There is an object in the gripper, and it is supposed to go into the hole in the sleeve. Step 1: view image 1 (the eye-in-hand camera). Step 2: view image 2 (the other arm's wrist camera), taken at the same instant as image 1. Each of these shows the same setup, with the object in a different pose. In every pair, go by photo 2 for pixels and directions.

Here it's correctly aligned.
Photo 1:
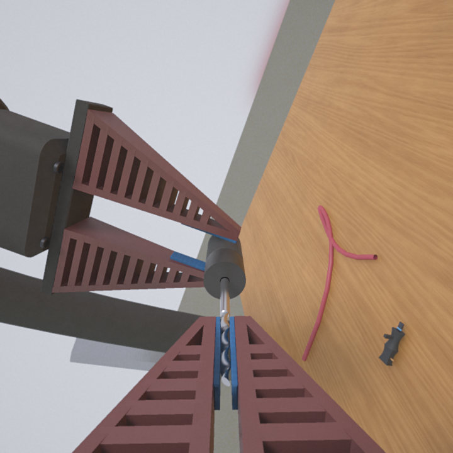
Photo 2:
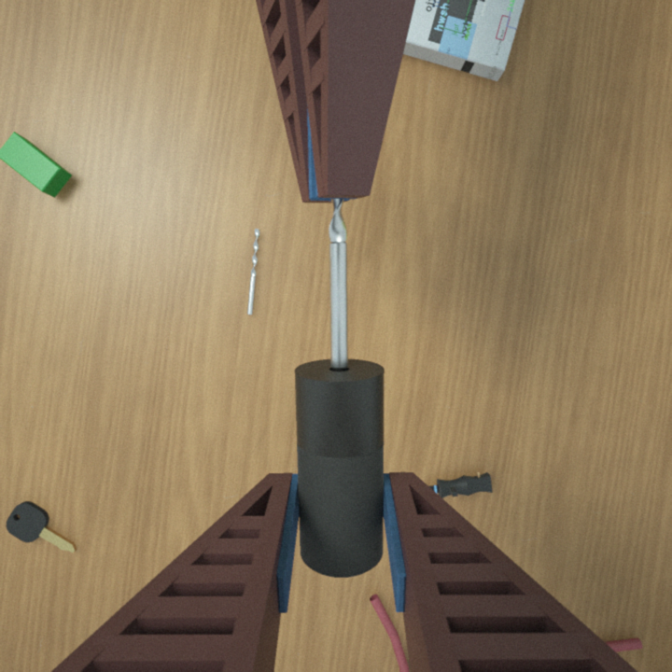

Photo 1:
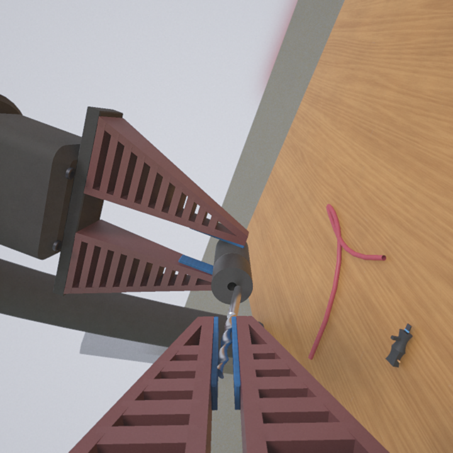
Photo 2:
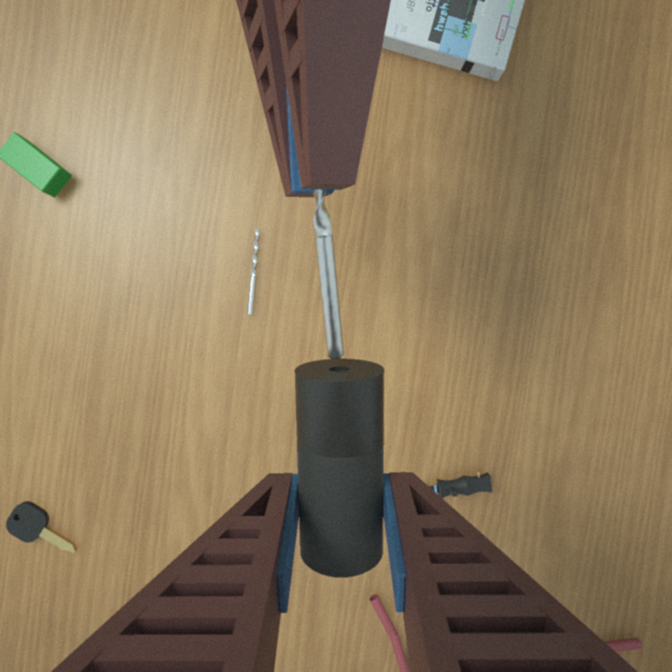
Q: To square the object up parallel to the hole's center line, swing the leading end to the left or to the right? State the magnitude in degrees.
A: 4.7 deg left
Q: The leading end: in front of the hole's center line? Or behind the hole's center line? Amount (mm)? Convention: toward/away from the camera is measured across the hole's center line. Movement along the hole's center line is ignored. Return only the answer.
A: 2.3 mm behind
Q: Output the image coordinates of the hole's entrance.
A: [339, 369]

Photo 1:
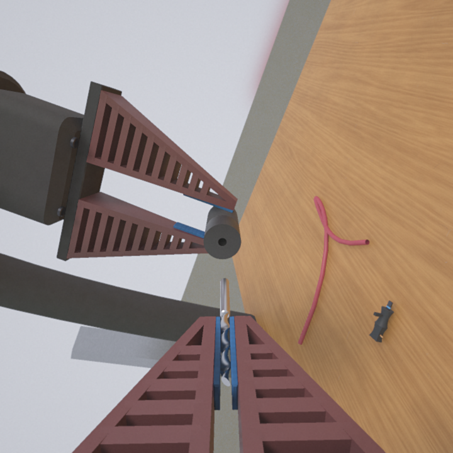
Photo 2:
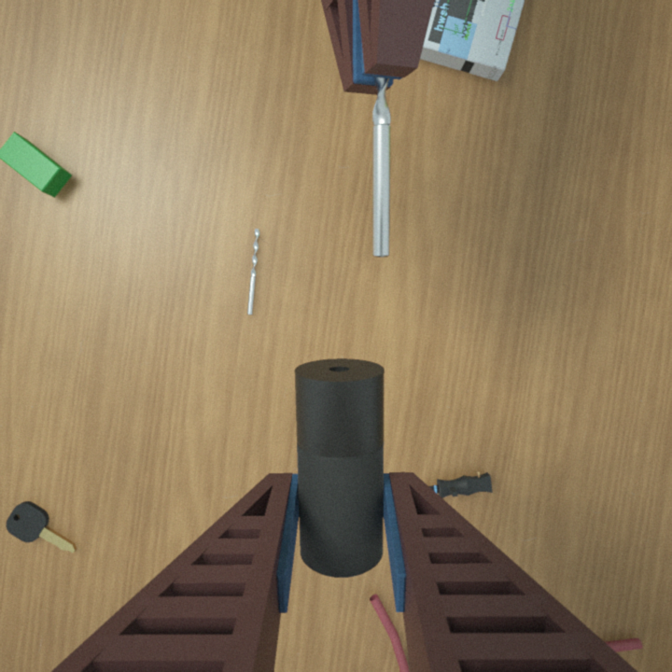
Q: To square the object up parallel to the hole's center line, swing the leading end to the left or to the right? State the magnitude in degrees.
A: 0.0 deg
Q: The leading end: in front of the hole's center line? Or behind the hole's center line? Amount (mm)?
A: 4.0 mm behind
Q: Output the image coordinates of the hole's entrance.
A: [339, 369]
